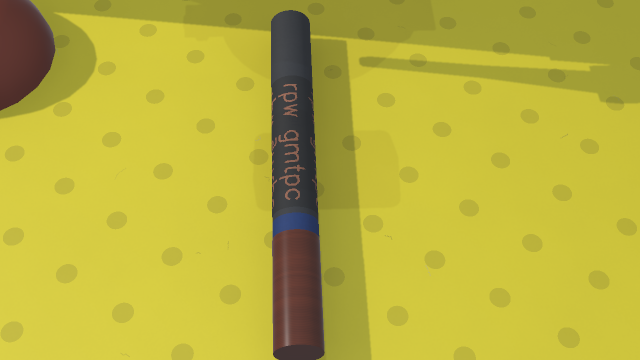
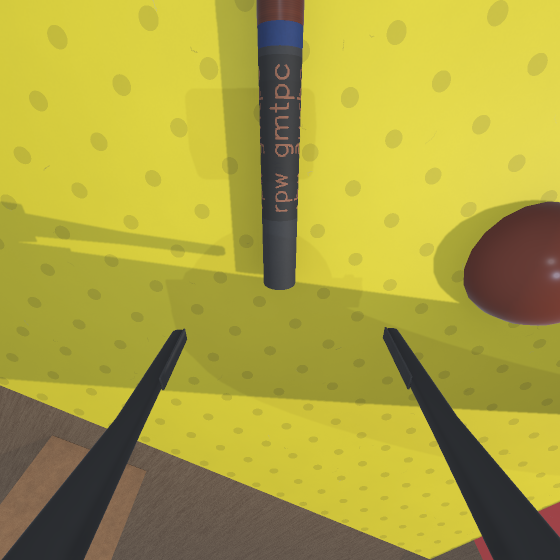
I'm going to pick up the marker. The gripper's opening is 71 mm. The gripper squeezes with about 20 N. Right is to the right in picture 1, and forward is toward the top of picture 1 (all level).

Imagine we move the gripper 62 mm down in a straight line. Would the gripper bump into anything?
Yes.
